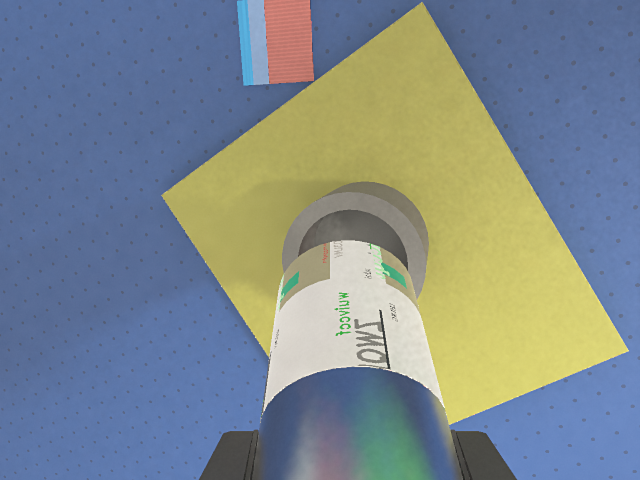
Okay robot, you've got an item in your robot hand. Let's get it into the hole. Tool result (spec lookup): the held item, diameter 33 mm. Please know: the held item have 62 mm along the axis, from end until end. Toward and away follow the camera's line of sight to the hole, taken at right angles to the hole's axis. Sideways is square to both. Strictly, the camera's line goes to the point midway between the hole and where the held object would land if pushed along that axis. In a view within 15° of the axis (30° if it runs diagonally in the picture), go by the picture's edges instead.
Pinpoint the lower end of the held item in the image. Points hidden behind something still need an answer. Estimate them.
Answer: (345, 296)
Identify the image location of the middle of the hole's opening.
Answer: (351, 264)
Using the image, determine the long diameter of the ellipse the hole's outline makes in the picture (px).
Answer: 112
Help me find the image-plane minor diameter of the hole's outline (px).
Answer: 105
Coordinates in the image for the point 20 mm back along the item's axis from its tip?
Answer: (349, 356)
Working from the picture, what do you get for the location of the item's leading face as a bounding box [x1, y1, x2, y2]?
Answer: [278, 239, 413, 346]
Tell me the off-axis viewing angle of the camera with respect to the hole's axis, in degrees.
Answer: 19
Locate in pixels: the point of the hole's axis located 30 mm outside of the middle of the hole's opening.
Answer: (329, 299)
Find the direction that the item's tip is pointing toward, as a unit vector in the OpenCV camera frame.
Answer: [0.00, -0.52, 0.85]
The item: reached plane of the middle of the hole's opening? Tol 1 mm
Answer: no
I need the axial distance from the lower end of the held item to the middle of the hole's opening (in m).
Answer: 0.0282
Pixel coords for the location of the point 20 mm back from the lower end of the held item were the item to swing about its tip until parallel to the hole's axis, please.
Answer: (327, 330)
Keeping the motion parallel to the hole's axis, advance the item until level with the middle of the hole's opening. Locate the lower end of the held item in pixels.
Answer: (364, 264)
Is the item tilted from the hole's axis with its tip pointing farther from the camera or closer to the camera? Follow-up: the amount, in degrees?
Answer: 10° closer
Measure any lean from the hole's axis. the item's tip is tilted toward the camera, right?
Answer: yes
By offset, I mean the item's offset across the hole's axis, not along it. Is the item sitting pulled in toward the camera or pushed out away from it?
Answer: Pulled in toward the camera, 2.1 mm.
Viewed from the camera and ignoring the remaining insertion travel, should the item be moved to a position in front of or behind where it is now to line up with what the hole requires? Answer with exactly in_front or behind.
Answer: behind
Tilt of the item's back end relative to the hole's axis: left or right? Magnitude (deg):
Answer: 20° right
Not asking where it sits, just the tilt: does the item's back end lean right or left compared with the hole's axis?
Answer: right
